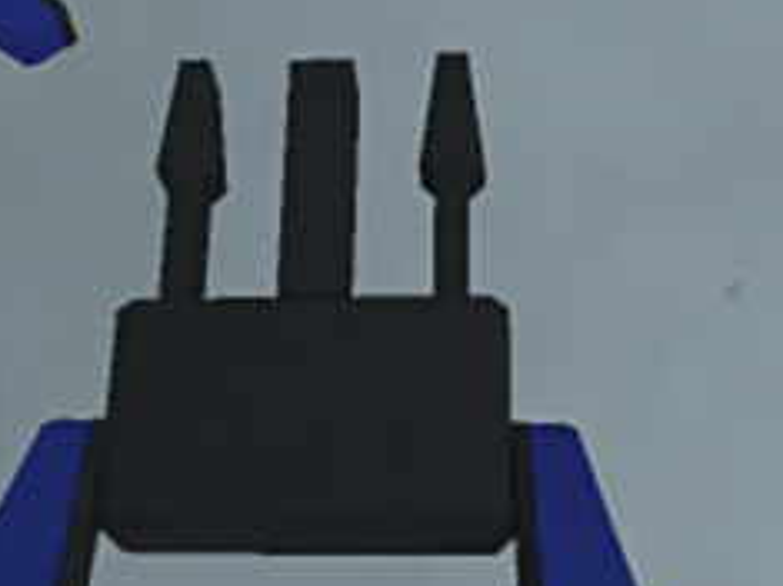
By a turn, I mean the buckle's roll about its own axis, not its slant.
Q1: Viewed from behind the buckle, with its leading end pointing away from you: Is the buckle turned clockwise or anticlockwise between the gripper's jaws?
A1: Anticlockwise
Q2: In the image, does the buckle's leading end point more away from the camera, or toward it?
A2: Away
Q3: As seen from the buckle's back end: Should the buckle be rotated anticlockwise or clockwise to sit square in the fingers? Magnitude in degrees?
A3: Clockwise, 4 deg
